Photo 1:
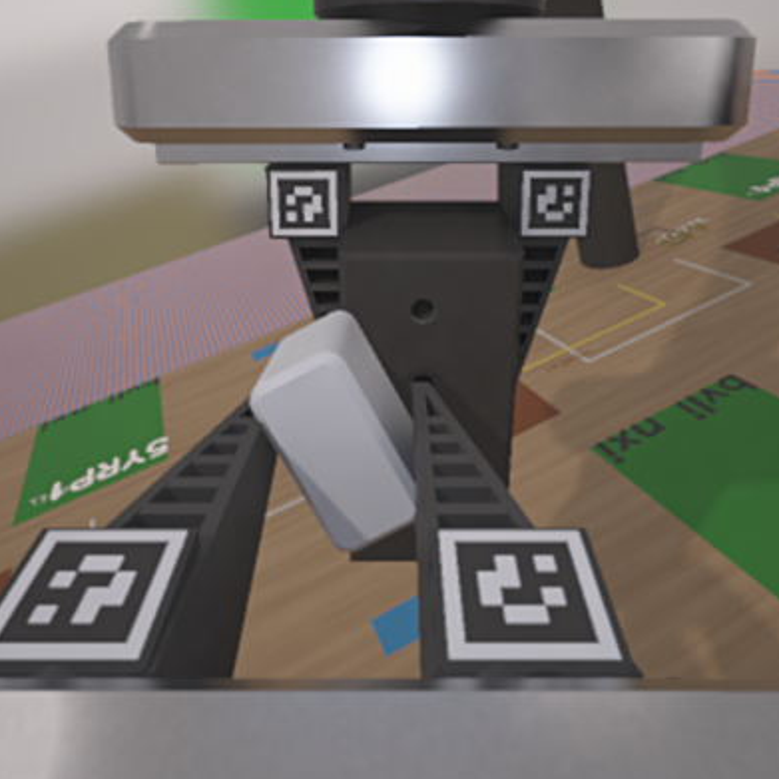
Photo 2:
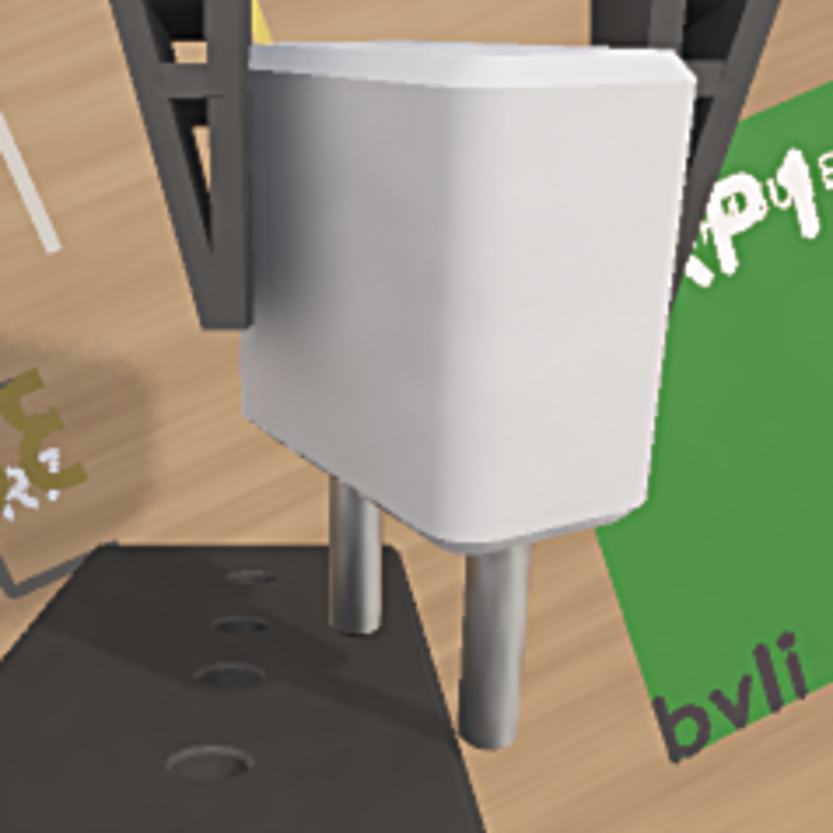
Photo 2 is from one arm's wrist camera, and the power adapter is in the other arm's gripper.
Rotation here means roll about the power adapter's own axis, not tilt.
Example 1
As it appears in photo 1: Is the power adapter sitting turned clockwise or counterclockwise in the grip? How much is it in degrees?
28° counterclockwise
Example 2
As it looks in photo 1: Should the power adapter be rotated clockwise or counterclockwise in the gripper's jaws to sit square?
clockwise
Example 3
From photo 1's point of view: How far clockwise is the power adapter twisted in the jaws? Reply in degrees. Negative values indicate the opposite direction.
-28
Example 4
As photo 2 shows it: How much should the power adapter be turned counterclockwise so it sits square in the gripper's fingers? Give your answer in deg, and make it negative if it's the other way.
-28
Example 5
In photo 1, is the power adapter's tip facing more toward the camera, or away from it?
away
